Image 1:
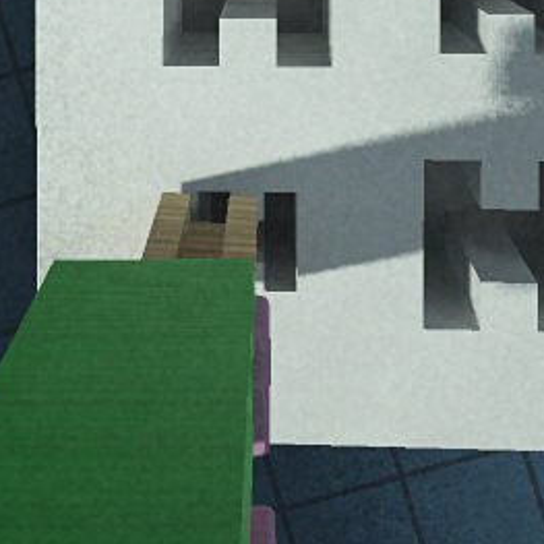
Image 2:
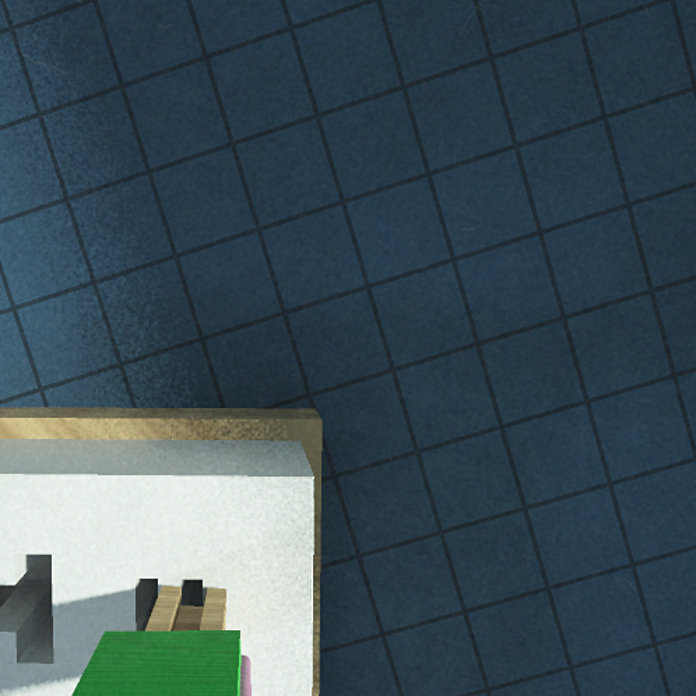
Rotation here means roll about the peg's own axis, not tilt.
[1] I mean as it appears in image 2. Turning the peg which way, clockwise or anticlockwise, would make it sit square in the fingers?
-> anticlockwise
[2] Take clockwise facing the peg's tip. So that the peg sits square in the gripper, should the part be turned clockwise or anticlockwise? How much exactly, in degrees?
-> clockwise, 4 deg
